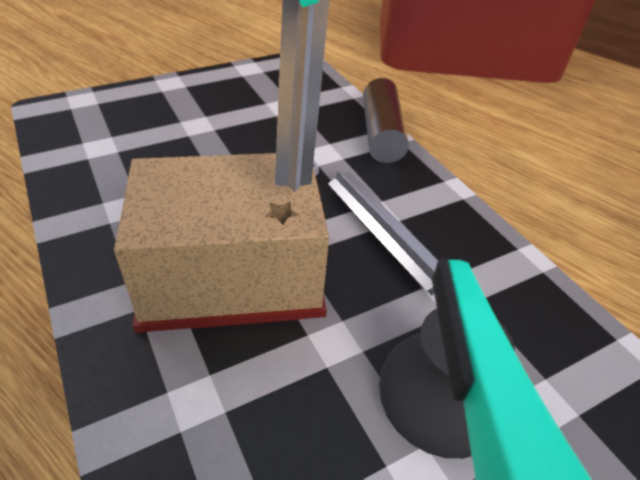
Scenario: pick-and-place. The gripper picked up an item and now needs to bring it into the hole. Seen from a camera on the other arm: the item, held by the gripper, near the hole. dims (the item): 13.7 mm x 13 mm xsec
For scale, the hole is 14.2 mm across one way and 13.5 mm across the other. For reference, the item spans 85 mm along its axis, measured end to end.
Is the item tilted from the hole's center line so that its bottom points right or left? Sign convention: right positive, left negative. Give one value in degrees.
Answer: -2

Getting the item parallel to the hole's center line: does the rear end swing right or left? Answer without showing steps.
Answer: Left

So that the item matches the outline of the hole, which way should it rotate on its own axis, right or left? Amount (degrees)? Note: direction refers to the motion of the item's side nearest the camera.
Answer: 1° left

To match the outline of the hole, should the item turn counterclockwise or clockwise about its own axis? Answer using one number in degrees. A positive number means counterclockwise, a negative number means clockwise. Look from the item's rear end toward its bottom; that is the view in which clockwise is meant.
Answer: -1

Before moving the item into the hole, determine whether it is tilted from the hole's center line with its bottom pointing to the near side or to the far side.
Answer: Near side

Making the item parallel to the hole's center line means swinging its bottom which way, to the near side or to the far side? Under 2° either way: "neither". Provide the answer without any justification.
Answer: Far side

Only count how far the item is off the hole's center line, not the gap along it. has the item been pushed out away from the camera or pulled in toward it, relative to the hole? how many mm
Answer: pushed out away from the camera, 3.8 mm

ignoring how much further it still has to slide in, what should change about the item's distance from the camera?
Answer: make it closer

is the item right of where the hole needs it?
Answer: yes
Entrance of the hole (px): (281, 212)
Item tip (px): (292, 182)
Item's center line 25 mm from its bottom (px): (296, 121)
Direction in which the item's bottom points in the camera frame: [-0.08, 0.76, 0.65]
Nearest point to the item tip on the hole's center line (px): (281, 188)
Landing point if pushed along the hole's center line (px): (291, 205)
